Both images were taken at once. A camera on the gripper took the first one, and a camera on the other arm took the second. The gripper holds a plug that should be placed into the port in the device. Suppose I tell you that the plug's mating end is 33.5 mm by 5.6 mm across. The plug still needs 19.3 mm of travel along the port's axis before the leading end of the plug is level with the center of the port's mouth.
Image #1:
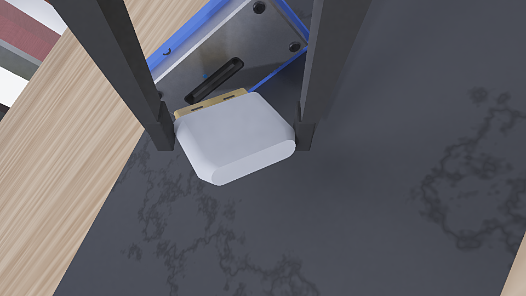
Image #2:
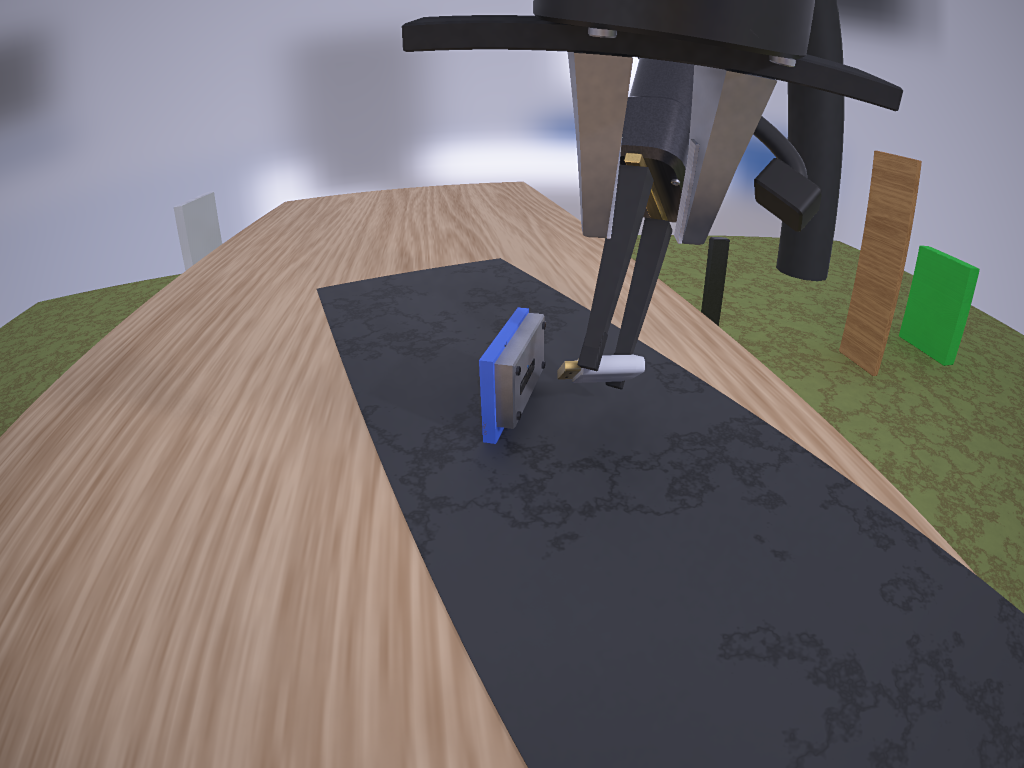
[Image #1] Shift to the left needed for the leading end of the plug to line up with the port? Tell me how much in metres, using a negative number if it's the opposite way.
-0.0032

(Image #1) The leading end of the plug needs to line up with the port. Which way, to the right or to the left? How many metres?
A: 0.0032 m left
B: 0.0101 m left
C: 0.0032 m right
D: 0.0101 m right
C

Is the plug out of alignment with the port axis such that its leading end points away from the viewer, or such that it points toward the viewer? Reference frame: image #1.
away

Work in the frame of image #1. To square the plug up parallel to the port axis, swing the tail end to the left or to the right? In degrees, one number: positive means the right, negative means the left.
-15

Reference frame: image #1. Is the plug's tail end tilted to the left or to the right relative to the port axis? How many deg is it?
right, 15°

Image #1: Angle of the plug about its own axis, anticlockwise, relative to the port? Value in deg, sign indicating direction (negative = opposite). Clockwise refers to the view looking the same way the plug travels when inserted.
-36

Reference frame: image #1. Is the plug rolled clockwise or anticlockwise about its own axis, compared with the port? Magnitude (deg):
clockwise, 36°

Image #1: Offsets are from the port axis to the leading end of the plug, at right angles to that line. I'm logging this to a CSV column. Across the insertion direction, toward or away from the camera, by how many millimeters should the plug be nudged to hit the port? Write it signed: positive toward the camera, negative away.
-4.6

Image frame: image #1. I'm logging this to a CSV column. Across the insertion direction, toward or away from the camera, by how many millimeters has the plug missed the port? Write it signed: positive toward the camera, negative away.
4.6

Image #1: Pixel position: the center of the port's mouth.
(213, 82)

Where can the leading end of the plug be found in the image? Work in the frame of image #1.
(210, 103)

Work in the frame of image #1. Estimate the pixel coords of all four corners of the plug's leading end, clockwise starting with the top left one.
(173, 111), (244, 86), (245, 97), (176, 121)

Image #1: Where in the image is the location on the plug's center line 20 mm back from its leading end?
(228, 127)

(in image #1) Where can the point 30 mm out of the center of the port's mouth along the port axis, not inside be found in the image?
(223, 126)

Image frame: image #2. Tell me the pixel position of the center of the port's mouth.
(527, 375)

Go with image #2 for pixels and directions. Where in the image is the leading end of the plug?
(560, 370)

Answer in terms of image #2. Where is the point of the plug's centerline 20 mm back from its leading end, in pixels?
(595, 369)

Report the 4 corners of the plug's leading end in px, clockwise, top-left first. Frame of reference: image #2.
(564, 360), (565, 370), (557, 379), (557, 370)

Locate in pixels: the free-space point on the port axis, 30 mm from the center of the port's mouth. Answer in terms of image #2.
(579, 381)

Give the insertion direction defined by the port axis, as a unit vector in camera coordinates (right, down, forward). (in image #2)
[-0.96, -0.11, 0.24]

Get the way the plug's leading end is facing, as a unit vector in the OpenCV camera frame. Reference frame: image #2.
[-1.00, 0.03, -0.04]

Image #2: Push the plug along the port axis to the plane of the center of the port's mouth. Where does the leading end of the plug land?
(527, 367)

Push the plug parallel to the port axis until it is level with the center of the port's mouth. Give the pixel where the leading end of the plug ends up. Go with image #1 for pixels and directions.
(205, 76)

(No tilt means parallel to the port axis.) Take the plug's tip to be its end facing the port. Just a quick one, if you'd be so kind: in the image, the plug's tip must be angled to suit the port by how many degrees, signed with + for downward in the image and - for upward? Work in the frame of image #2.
-8°

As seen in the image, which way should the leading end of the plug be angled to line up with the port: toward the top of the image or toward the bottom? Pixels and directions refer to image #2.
top
